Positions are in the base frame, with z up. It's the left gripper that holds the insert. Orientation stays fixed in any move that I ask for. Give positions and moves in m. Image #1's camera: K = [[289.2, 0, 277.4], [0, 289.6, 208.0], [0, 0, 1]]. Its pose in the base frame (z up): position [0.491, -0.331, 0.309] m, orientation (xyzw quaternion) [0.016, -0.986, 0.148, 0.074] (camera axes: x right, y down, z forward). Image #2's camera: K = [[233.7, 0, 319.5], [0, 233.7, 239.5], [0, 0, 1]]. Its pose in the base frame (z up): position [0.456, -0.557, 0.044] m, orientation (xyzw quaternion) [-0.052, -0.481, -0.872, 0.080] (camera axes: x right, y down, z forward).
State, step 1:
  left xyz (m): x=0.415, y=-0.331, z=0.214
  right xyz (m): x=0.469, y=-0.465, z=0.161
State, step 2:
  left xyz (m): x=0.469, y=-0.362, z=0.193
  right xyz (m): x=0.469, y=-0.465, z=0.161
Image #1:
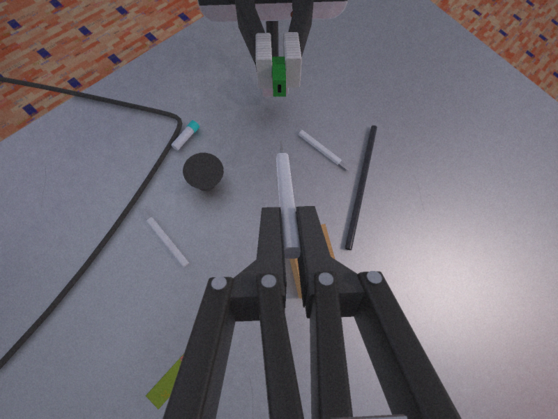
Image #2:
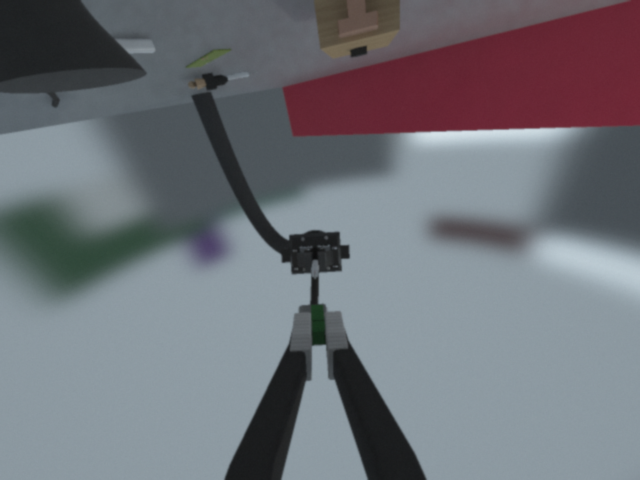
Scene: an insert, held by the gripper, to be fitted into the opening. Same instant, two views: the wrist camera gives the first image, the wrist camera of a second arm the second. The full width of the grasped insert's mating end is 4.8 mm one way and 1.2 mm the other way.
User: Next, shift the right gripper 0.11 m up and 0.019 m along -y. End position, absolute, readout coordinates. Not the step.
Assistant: x=0.469, y=-0.484, z=0.271
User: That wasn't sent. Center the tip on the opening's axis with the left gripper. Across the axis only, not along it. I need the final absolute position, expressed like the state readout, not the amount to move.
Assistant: x=0.470, y=-0.363, z=0.199
